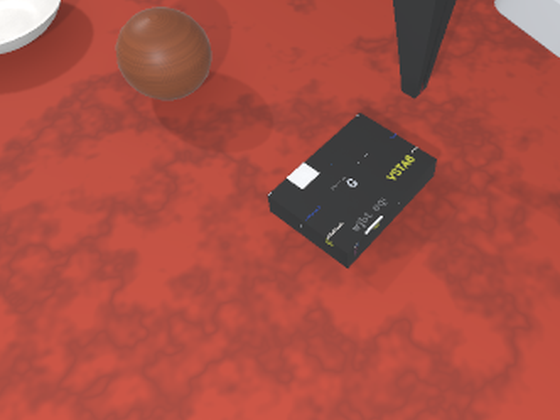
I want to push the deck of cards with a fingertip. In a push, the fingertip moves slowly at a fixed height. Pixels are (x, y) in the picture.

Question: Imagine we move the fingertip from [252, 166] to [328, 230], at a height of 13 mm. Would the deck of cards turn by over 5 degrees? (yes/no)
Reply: yes
